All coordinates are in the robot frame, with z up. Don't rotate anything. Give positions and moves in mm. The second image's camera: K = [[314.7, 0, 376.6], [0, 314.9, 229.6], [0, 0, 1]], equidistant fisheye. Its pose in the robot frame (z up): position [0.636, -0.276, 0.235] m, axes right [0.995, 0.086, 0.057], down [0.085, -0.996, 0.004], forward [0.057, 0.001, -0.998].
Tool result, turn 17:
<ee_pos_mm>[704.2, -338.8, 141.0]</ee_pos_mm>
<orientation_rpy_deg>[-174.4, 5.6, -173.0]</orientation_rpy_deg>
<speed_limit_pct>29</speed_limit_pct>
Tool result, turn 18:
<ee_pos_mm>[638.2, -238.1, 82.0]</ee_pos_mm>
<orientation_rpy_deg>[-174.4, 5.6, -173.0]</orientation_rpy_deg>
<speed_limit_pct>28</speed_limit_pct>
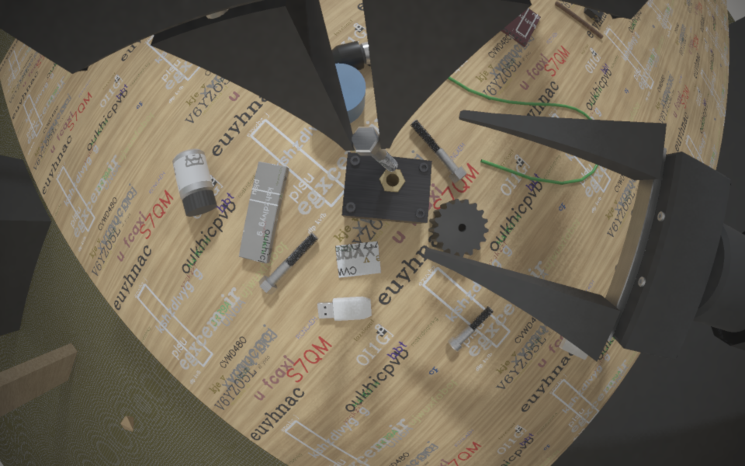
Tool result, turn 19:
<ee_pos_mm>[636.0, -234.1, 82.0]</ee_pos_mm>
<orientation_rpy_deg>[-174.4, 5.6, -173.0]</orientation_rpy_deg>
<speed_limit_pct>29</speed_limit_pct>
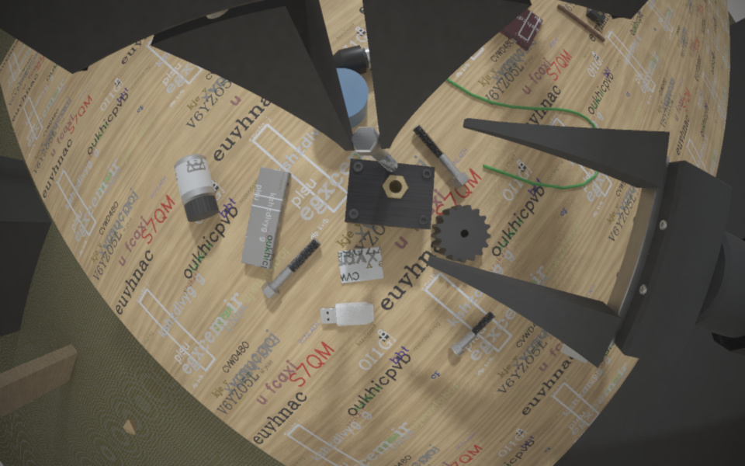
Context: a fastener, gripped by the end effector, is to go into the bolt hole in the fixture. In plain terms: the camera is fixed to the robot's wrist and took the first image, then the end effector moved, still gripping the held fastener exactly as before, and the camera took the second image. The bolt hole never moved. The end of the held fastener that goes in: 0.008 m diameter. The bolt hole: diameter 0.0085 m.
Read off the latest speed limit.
29%
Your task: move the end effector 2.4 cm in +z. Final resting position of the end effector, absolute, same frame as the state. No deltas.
[636.0, -234.1, 106.0]
